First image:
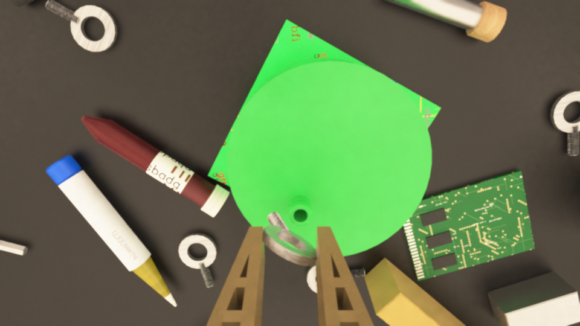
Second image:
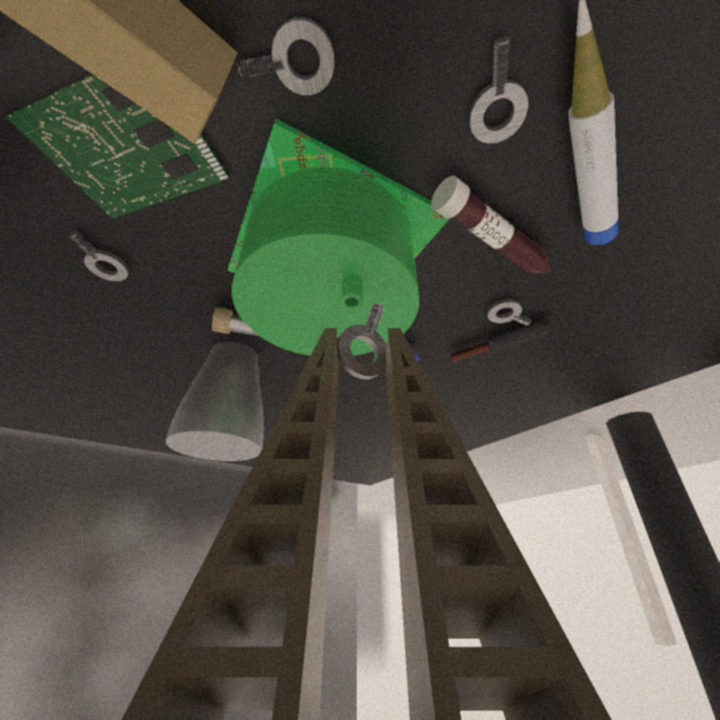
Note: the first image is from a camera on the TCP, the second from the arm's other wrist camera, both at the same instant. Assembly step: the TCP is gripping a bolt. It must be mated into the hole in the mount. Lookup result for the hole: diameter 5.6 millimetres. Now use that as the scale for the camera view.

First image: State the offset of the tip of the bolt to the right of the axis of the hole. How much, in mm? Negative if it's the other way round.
-10.5
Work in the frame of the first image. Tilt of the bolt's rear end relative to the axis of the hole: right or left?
right
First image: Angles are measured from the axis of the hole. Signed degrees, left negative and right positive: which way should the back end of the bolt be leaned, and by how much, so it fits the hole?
-16.3°
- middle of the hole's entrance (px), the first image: [300, 215]
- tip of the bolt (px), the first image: [273, 217]
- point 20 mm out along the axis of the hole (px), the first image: [302, 239]
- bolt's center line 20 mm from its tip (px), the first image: [287, 241]
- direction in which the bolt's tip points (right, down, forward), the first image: [-0.28, -0.30, 0.91]
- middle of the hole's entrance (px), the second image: [351, 302]
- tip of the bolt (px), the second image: [378, 307]
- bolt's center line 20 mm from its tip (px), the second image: [364, 346]
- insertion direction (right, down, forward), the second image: [0.00, -0.85, 0.53]
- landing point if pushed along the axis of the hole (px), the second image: [378, 302]
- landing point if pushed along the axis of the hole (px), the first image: [273, 215]
